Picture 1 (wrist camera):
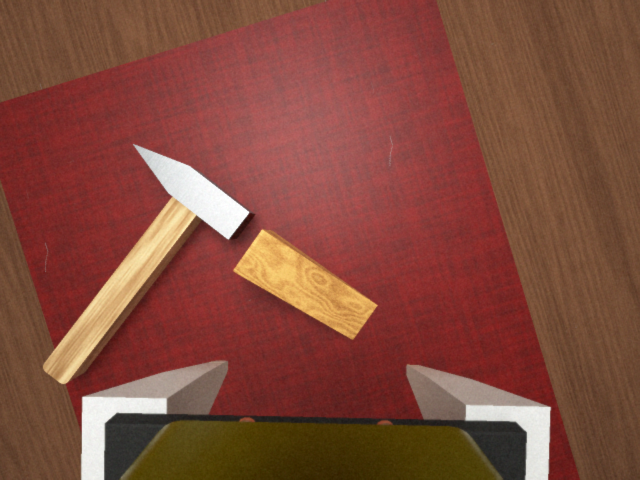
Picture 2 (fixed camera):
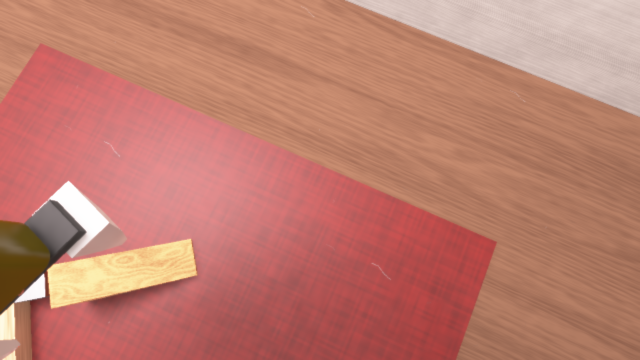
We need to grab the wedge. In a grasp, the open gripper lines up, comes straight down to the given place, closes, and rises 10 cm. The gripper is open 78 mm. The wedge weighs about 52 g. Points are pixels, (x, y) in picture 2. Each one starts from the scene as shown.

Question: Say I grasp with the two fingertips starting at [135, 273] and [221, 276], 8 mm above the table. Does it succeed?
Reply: No.

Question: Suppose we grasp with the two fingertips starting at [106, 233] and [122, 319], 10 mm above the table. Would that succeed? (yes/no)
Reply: yes

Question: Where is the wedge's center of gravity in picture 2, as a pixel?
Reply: [114, 274]
